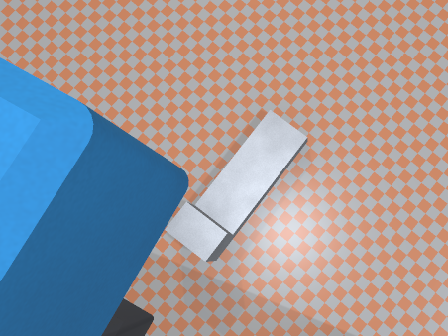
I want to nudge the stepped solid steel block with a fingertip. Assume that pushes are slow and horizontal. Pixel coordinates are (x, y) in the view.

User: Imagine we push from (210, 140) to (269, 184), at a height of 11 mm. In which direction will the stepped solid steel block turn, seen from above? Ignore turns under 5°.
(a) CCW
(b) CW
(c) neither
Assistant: b
